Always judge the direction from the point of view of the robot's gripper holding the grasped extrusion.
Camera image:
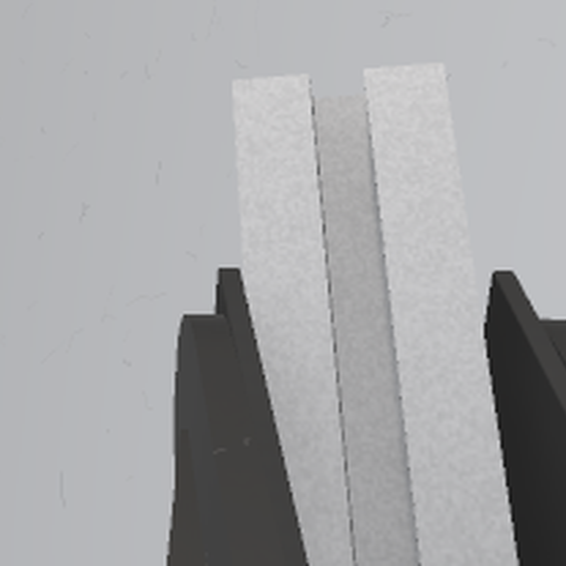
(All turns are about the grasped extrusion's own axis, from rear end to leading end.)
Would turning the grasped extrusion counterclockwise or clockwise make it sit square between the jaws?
Clockwise
